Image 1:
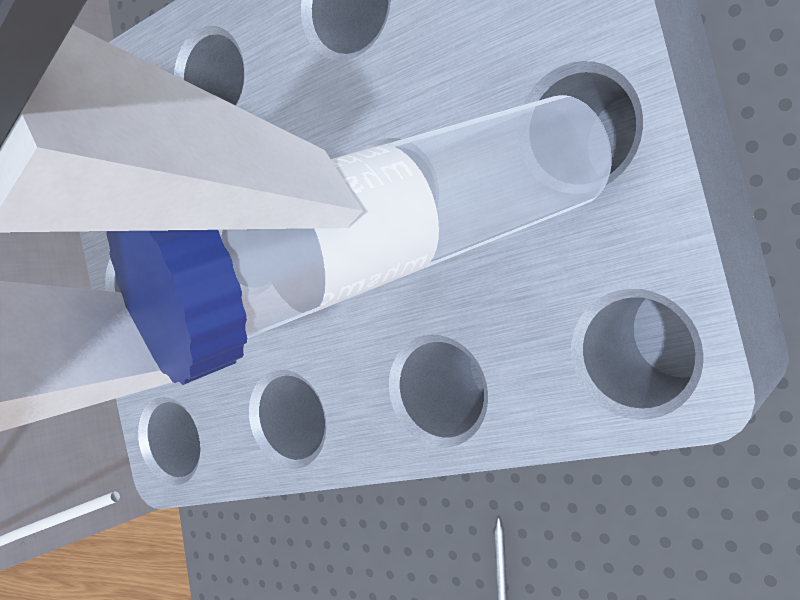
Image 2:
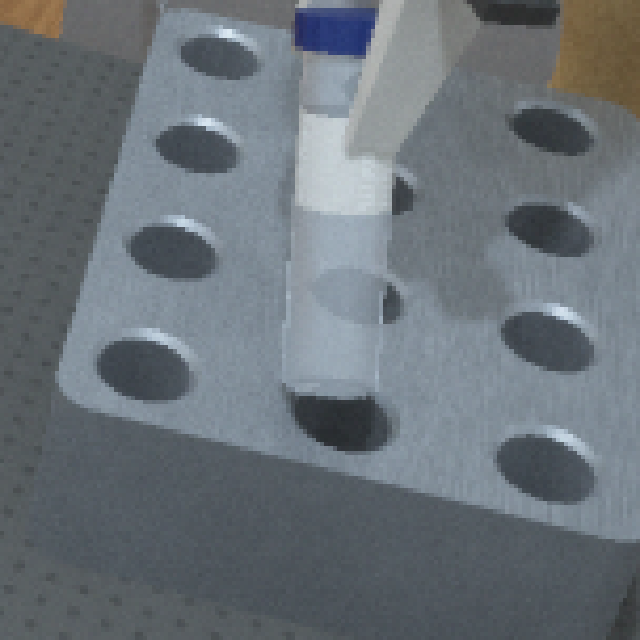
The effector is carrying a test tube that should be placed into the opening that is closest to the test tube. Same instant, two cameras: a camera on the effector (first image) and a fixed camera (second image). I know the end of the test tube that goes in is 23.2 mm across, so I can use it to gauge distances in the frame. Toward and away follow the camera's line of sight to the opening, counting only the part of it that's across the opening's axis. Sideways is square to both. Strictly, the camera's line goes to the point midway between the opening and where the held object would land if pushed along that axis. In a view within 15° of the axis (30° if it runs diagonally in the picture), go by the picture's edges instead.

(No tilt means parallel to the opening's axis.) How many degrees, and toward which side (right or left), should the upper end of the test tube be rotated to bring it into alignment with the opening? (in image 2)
11.6° to the right

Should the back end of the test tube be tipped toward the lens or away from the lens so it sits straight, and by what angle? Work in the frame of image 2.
Toward the lens, 24.9°

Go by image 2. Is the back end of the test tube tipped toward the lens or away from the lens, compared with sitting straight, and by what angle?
Away from the lens, 24.9°

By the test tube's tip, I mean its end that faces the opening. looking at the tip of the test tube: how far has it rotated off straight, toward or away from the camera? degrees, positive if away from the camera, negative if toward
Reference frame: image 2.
-24.9°

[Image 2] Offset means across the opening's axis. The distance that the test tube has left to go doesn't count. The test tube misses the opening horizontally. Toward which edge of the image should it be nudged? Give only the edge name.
right

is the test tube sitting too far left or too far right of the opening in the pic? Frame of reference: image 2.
too far left
